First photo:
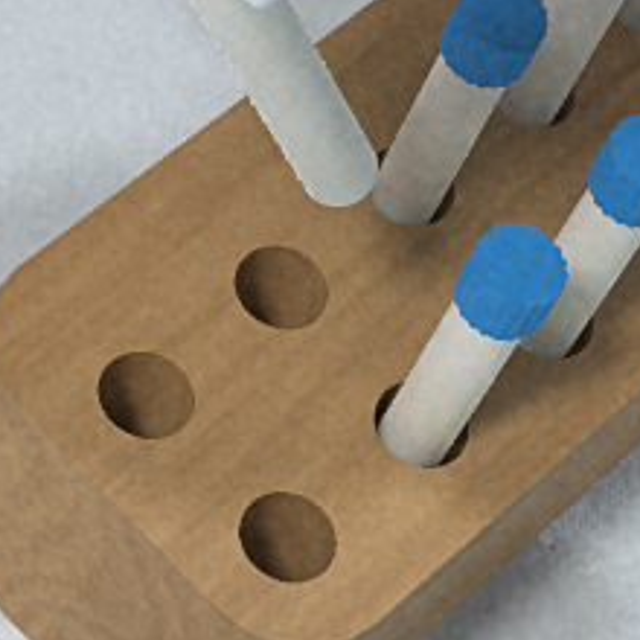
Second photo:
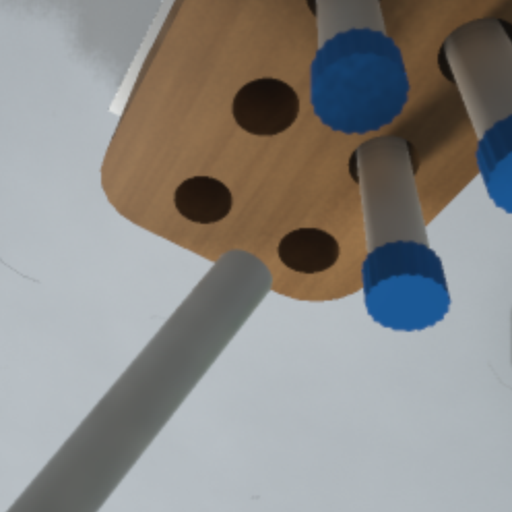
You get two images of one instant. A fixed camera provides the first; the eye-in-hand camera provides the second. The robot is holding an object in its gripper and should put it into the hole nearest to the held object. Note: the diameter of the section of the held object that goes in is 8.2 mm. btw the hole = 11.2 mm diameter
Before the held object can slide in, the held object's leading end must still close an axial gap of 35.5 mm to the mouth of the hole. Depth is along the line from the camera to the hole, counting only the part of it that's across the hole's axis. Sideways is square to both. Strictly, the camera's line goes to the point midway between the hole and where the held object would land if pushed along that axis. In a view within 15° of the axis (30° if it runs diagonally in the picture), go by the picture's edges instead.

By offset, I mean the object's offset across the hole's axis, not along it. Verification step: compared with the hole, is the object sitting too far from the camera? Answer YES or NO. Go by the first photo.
NO

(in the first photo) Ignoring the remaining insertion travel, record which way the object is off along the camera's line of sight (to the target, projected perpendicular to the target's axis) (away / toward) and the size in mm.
Toward, 7.4 mm

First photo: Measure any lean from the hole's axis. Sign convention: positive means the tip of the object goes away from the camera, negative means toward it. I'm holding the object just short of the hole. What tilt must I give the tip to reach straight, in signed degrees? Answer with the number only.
-18

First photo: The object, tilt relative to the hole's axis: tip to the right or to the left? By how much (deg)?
right, 26 degrees

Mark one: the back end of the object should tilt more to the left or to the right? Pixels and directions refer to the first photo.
right
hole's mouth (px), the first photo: (281, 287)
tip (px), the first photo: (342, 175)
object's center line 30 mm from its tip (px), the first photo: (262, 39)
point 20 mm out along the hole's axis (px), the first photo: (327, 198)
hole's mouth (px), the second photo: (265, 107)
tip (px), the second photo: (248, 268)
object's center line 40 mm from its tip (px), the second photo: (69, 490)
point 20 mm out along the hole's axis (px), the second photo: (260, 167)
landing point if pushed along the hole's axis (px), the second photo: (260, 144)
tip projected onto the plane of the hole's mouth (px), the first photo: (259, 337)

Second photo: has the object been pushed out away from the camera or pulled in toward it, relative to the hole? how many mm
pushed out away from the camera, 7.4 mm

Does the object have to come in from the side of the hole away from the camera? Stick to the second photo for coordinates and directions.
Yes

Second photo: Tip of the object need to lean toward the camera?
No

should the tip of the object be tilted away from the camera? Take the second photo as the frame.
yes
